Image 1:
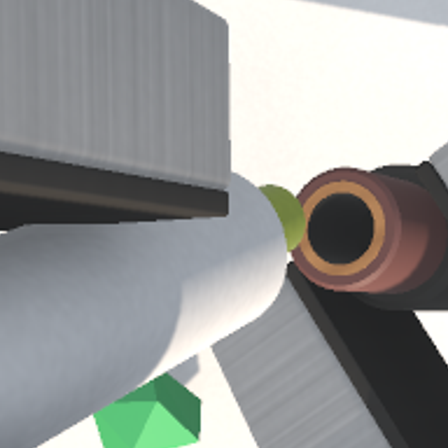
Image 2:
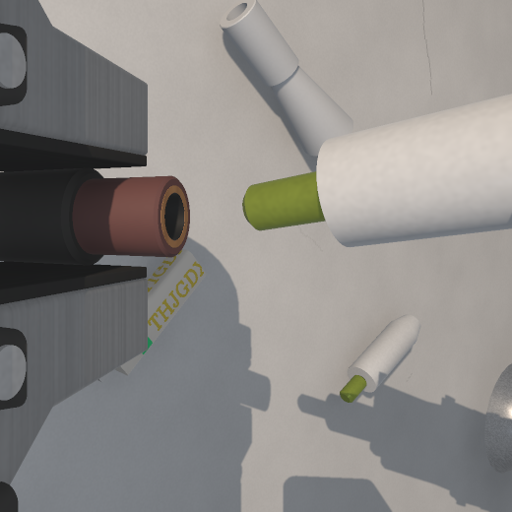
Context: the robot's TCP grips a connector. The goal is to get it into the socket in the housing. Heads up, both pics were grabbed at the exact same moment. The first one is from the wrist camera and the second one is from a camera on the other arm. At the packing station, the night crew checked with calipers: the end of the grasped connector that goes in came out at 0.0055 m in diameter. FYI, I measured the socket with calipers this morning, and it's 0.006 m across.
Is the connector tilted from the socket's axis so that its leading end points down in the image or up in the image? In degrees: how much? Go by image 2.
down, 9°

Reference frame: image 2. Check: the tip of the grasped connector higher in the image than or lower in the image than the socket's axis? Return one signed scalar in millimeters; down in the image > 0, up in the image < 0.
-1

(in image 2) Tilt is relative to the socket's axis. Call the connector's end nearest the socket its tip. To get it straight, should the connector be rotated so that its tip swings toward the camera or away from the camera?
Toward the camera

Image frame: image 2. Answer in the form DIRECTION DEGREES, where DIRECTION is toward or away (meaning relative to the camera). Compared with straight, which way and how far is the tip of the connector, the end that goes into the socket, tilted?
away 12

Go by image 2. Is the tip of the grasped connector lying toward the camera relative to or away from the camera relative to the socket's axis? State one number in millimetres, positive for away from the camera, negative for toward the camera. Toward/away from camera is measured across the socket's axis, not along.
1
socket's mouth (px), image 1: (340, 228)
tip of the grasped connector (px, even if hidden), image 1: (276, 217)
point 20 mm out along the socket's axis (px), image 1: (229, 211)
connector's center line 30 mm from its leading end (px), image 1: (64, 316)
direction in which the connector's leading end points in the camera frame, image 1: [0.48, -0.27, 0.84]
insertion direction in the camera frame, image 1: [0.49, -0.01, 0.87]
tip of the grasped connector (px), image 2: (251, 208)
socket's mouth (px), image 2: (174, 216)
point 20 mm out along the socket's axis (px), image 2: (343, 216)
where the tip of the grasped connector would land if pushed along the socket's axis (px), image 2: (178, 209)
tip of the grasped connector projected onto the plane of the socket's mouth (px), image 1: (326, 225)
